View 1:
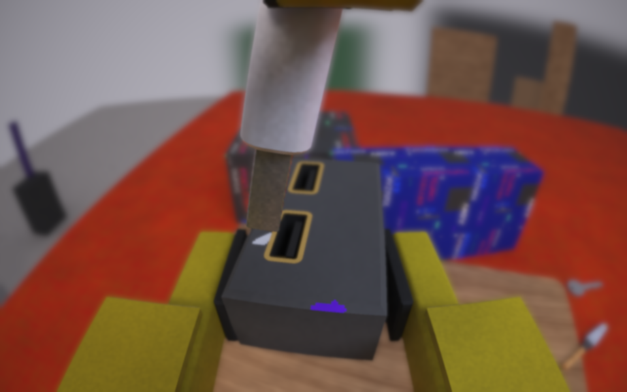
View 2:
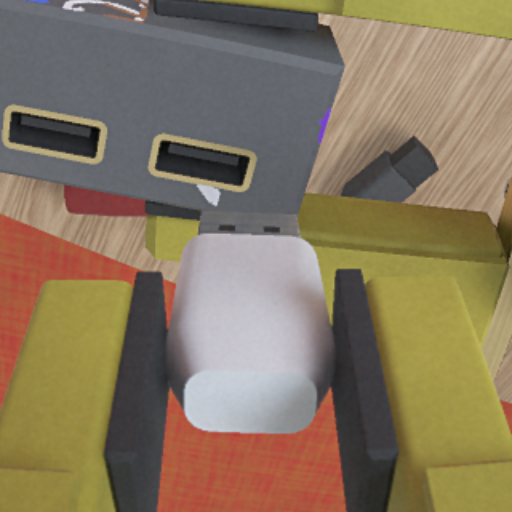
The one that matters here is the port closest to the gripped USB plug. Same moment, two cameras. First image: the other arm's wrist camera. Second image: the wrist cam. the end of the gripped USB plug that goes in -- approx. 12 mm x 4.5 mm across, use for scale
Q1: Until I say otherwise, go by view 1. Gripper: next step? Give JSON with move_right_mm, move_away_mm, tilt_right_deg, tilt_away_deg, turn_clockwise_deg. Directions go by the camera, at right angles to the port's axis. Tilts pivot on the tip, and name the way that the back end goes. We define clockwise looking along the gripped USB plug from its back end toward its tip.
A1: {"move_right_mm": 3.6, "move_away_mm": 5.7, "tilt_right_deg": -13, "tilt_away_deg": -1, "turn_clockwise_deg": 11}

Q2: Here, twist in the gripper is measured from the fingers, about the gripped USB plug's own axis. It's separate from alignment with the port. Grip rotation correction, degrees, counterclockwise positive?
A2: +3.1°

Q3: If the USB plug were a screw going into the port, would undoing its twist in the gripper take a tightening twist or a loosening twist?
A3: It would take a loosening twist of 3.1 degrees.
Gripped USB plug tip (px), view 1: [264, 205]
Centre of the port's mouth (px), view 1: [289, 234]
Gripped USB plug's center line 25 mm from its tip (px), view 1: [295, 30]
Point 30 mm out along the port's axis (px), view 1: [278, 67]
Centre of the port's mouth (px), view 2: [202, 163]
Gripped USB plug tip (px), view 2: [248, 228]
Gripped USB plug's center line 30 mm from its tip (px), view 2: [249, 350]
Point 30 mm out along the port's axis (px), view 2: [196, 305]
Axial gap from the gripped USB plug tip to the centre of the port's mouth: 11.2 mm
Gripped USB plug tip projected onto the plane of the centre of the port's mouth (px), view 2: [245, 183]
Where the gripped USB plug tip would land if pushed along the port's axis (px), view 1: [272, 258]

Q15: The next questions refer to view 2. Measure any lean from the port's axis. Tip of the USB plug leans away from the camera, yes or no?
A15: Yes

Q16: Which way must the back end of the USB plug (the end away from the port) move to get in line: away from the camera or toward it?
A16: Away from the camera
